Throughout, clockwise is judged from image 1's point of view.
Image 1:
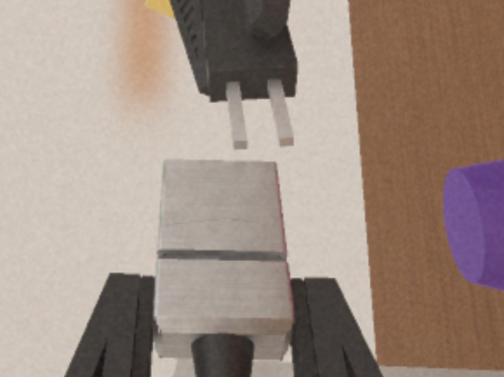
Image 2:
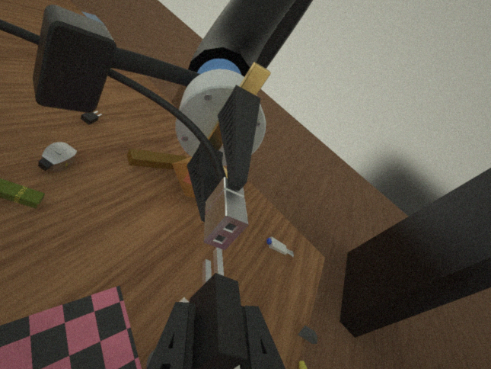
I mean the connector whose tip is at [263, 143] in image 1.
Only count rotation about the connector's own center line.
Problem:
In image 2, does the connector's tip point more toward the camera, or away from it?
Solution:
Away
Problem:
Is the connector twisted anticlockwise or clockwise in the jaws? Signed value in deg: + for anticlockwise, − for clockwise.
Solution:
29
